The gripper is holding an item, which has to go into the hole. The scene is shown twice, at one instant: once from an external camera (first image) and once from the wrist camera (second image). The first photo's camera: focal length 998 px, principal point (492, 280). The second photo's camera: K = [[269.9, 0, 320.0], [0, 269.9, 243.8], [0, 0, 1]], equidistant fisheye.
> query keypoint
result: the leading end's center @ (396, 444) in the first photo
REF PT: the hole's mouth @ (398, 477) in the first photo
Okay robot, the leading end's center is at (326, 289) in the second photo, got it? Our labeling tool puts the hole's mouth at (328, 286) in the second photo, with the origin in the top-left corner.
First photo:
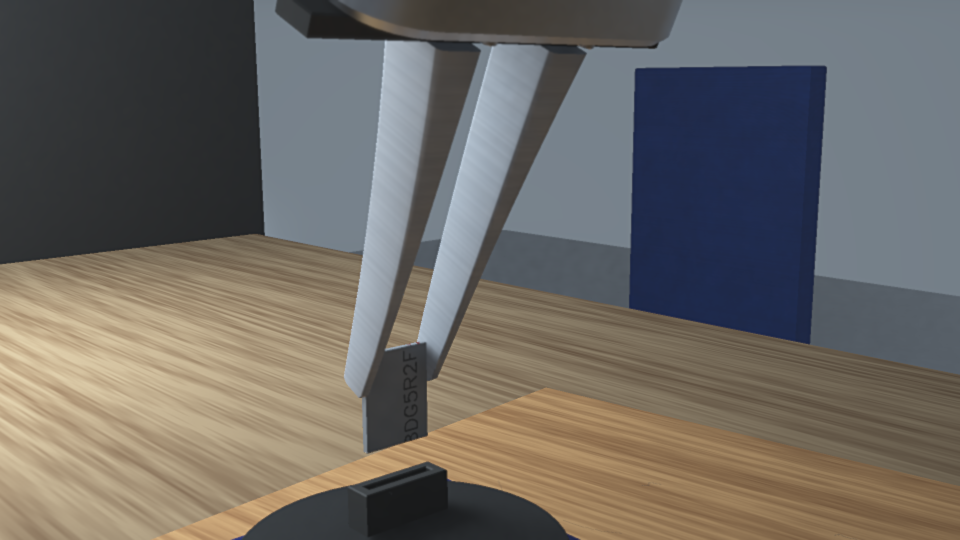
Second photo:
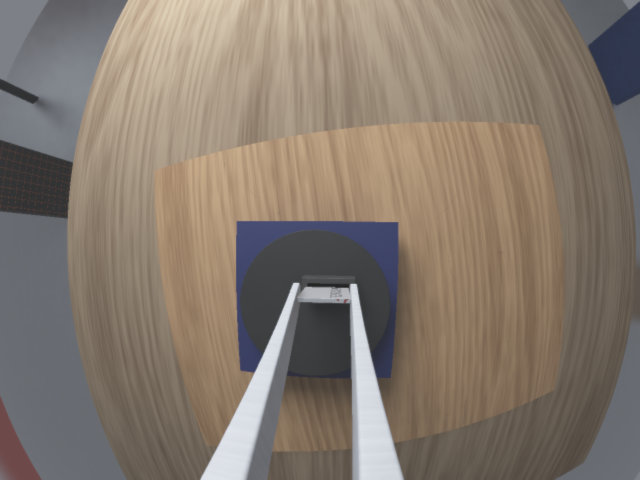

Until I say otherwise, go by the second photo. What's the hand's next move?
It's lined up and straight, so guide it straight in.

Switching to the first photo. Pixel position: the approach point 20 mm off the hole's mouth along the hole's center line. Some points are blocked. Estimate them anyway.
(397, 418)

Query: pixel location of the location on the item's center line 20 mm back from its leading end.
(395, 384)

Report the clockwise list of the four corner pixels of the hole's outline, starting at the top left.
(363, 486), (426, 466), (431, 469), (369, 489)

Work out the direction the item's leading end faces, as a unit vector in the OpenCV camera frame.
[0.00, 0.98, 0.19]

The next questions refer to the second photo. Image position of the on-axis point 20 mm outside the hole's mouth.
(327, 292)

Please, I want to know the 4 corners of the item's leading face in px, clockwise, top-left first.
(305, 287), (348, 287), (348, 291), (305, 290)

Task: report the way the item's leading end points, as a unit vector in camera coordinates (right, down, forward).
[0.06, 0.01, 1.00]

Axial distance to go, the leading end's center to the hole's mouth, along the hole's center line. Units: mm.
11.5 mm

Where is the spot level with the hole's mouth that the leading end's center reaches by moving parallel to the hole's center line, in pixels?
(327, 286)

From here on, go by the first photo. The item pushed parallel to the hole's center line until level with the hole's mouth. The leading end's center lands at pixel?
(397, 477)
